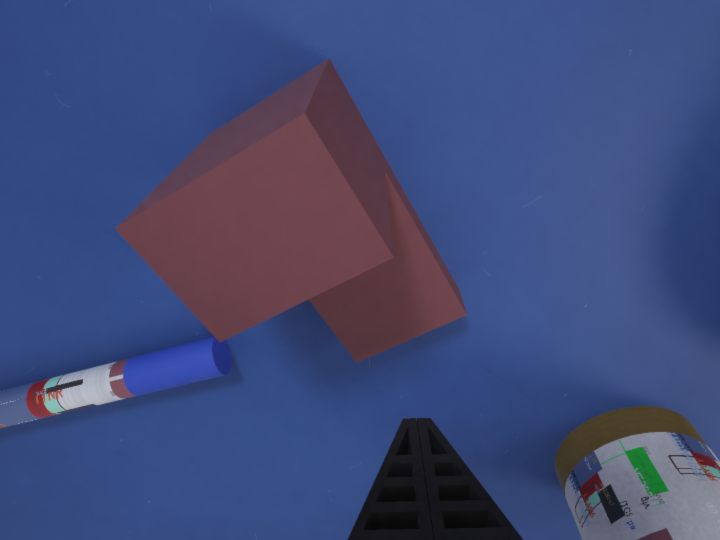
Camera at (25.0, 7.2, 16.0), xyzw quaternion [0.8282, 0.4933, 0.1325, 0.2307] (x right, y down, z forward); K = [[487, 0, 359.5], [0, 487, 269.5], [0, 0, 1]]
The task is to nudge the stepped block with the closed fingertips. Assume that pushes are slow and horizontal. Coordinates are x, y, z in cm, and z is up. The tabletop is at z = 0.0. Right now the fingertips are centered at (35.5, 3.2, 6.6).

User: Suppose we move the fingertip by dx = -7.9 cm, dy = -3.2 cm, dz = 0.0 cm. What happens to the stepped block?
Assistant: It slides, and turns clockwise by about 35° (seen from above).

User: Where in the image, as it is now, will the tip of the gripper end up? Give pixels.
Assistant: (139, 274)

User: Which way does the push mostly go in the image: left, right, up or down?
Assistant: left

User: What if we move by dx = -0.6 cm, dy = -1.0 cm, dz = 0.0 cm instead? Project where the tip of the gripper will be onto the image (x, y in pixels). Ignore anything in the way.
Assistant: (374, 437)

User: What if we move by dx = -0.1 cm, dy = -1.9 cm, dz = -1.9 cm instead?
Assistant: (357, 406)

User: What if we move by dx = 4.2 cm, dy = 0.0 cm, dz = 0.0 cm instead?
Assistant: (471, 515)

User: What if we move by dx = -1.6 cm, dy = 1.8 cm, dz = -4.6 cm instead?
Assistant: (430, 283)
